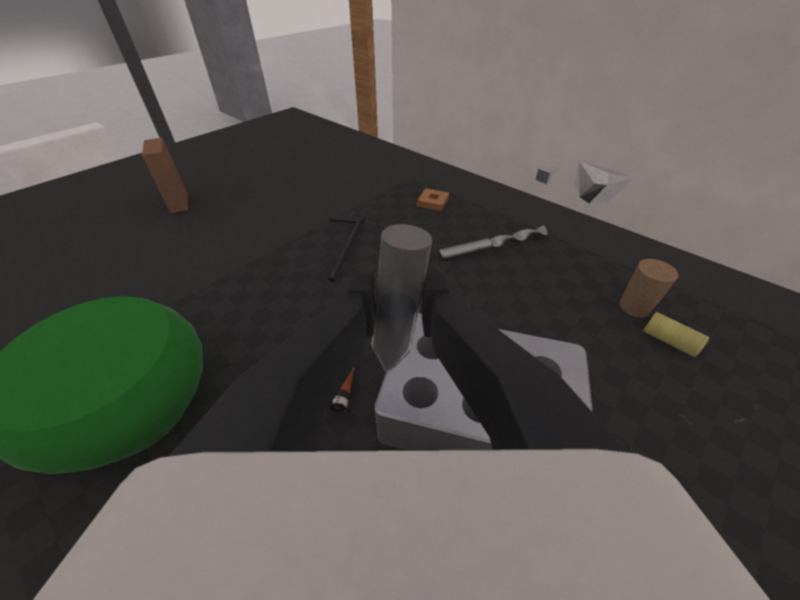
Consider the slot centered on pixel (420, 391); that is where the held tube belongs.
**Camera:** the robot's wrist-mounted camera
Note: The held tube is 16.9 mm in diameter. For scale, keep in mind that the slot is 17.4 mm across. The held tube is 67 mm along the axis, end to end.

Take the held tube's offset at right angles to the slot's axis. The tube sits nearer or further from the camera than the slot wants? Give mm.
Nearer, 0.9 mm.
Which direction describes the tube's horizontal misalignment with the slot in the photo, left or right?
Left
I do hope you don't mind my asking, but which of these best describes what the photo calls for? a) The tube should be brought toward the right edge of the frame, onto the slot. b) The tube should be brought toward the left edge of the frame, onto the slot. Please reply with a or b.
a
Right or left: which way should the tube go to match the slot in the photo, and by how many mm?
Right, 15.0 mm
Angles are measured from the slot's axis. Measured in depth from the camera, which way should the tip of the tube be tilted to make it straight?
Away from the camera
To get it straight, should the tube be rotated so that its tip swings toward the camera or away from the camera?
Away from the camera
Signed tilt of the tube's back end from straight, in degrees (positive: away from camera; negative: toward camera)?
+6°
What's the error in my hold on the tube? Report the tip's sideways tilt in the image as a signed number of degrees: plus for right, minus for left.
-6°
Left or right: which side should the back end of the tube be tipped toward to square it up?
Left
